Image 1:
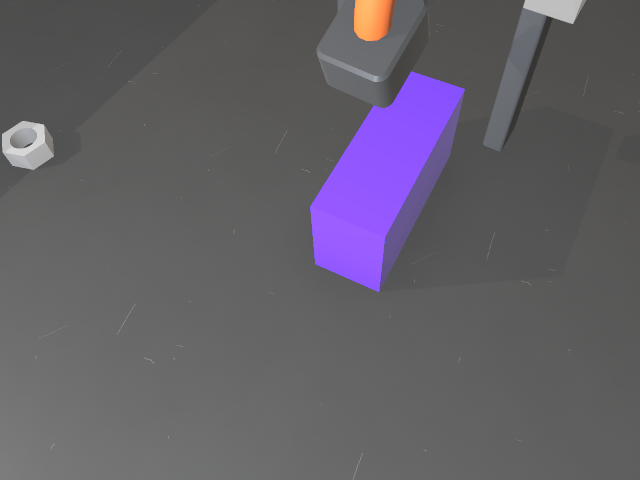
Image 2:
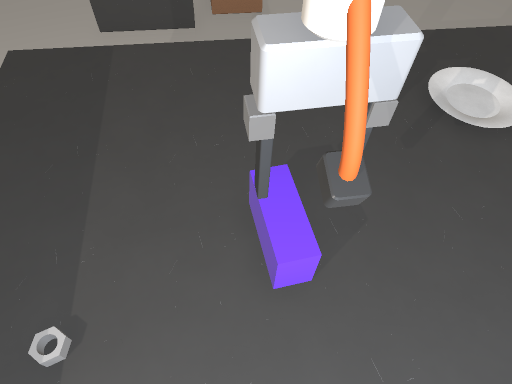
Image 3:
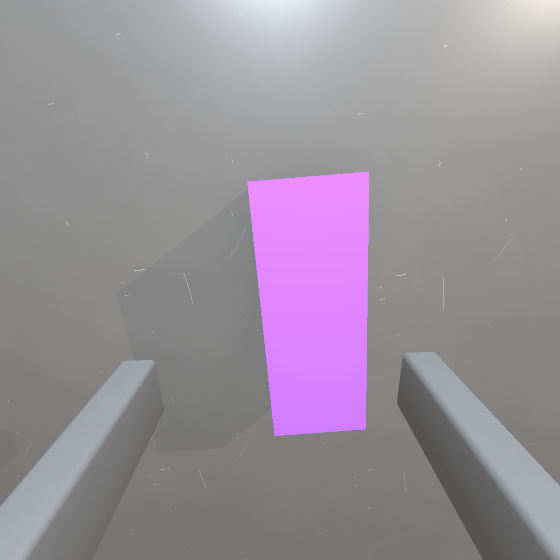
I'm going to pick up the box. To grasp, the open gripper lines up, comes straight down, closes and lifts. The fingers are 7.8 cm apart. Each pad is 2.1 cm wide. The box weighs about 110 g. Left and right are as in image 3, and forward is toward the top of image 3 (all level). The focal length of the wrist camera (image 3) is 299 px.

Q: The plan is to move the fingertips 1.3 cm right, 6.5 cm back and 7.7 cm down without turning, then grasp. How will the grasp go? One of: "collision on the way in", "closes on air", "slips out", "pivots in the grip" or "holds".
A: holds

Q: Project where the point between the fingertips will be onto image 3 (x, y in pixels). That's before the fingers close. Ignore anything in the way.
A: (298, 390)

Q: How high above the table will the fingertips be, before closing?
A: 3.5 cm

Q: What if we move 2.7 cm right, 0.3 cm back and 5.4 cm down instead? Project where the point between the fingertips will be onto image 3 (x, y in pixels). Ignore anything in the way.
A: (331, 317)

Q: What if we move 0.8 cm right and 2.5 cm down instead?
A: (299, 341)

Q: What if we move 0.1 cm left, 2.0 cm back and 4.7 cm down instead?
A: (276, 355)

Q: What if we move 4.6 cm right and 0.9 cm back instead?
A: (413, 401)

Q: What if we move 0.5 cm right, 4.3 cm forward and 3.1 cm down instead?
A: (292, 233)

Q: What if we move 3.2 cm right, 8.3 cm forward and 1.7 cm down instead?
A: (387, 109)

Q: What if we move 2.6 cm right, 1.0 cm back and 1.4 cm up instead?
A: (366, 436)

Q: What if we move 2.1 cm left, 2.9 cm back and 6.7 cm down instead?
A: (242, 349)
